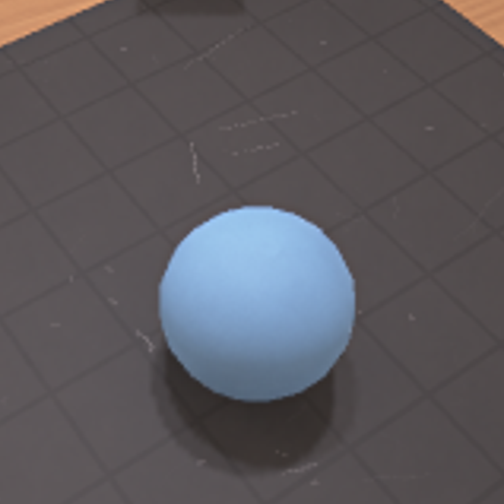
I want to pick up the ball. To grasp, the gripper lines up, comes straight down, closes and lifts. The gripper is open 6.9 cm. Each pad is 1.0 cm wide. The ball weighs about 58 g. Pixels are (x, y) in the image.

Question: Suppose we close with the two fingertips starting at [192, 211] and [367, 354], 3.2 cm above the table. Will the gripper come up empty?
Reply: No
